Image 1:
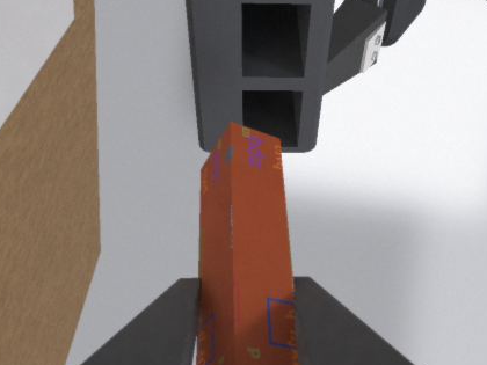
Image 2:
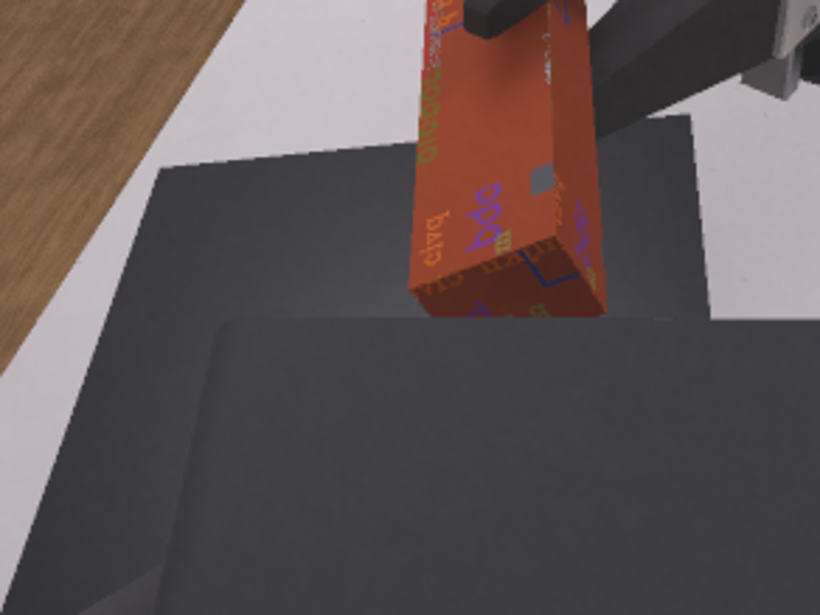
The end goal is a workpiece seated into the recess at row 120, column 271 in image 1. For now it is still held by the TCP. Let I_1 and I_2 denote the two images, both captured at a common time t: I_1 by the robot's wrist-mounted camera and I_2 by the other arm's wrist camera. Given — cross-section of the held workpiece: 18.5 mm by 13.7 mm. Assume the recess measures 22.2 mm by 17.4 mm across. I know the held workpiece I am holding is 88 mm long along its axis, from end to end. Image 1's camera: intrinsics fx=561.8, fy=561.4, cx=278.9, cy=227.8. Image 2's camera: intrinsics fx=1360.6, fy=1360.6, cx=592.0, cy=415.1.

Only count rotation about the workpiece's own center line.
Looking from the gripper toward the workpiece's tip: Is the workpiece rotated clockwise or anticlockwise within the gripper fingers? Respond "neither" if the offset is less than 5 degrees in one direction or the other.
Clockwise

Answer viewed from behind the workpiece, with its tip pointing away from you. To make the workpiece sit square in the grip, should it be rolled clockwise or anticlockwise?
Anticlockwise
